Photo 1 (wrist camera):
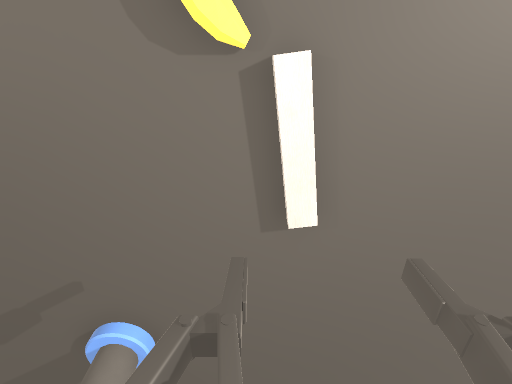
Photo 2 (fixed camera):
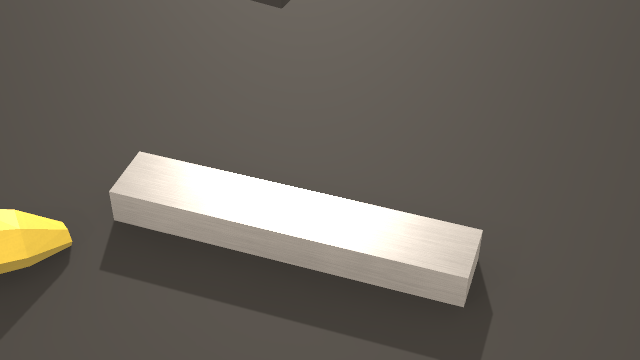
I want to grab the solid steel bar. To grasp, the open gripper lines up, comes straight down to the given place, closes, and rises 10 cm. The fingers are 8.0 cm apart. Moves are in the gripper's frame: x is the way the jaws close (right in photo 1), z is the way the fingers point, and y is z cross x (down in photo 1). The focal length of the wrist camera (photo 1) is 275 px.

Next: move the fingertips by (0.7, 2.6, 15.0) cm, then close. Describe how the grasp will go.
It swings in the fingers, since they grip too far from its center of mass.

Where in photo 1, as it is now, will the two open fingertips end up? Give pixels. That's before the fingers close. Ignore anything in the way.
(256, 191) and (333, 192)

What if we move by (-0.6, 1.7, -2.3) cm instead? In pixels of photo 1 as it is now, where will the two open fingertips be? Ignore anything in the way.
(234, 331) and (407, 331)

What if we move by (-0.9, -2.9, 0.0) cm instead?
(228, 216) and (399, 218)

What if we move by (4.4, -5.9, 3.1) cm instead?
(334, 139) and (484, 141)

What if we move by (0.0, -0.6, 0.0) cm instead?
(247, 257) and (406, 258)

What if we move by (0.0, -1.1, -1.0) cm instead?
(247, 263) and (420, 264)

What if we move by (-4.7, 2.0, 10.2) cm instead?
(195, 207) and (287, 208)

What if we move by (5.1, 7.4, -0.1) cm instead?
(329, 363) and (456, 363)

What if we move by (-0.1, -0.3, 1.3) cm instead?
(246, 247) and (390, 248)
